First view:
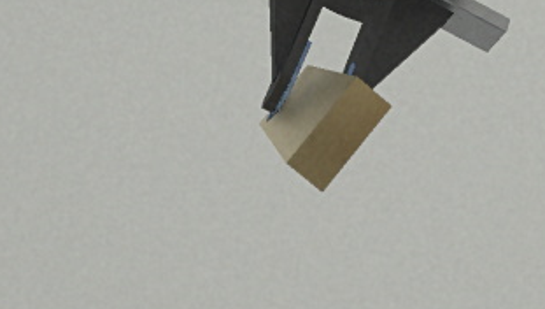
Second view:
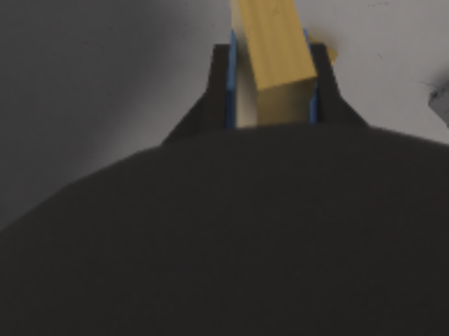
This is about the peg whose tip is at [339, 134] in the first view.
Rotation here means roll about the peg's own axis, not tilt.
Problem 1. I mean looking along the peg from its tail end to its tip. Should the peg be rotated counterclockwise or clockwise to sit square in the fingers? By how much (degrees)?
Clockwise, 13 degrees
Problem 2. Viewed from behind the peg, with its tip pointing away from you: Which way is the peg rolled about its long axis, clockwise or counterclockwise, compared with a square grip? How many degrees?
Counterclockwise, 13 degrees
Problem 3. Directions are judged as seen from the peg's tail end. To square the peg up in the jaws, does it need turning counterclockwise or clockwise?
Clockwise
